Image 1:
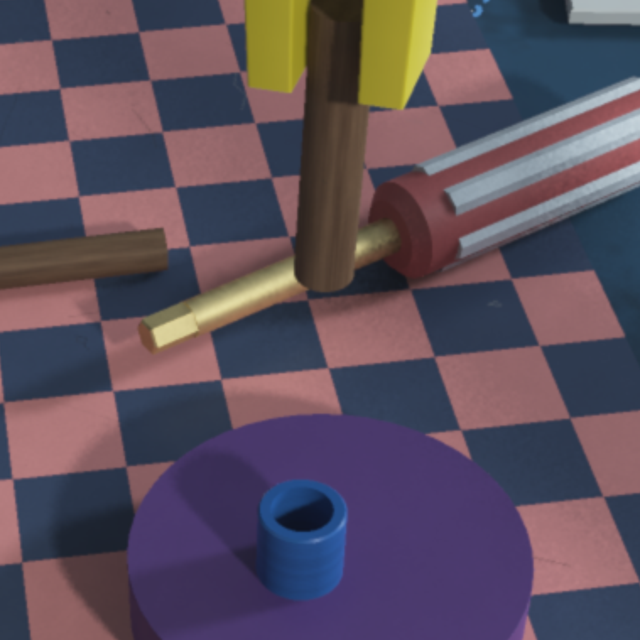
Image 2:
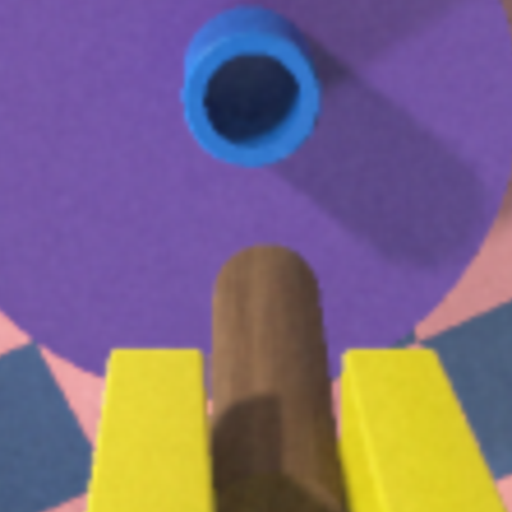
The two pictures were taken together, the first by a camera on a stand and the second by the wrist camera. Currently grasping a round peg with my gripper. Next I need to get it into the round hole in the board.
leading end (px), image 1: x=323, y=272
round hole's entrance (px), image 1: x=302, y=509
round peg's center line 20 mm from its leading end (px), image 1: x=332, y=163
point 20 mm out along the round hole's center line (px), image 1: x=306, y=422
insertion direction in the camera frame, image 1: [0.02, 0.68, 0.73]
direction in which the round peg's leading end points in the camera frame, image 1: [0.00, 0.68, 0.74]
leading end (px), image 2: x=266, y=294
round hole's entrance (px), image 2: x=252, y=100
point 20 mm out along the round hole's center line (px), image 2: x=257, y=148
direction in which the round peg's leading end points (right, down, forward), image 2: [0.05, -0.26, 0.96]
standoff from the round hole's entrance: 45.6 mm
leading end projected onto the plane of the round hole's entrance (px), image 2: x=252, y=155
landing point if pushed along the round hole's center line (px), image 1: x=311, y=484
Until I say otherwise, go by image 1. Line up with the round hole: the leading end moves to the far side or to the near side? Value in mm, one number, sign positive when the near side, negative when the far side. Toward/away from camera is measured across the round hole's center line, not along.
5.9
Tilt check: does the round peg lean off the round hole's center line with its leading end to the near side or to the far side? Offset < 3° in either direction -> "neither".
neither
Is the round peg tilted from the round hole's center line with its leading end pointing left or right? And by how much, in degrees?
1° left
